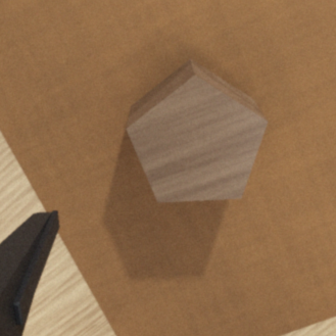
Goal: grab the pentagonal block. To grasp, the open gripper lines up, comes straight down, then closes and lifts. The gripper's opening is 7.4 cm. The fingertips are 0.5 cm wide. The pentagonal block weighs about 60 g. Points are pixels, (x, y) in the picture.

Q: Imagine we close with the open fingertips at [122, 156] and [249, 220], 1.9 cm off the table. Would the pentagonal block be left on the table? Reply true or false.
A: true
